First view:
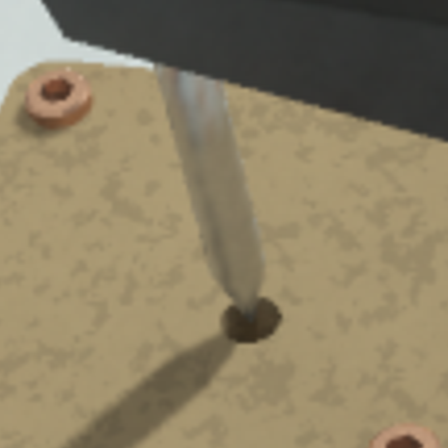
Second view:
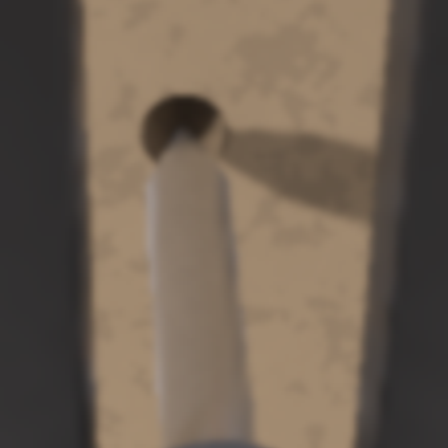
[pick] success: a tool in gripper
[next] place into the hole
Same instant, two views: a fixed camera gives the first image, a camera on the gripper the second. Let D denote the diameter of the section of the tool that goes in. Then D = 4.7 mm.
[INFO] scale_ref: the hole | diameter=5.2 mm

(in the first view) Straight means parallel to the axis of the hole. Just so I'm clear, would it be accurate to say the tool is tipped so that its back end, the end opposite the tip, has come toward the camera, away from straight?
Yes
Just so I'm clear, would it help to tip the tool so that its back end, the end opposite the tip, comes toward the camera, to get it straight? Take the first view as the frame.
No
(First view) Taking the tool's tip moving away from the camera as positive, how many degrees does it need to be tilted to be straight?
-2°
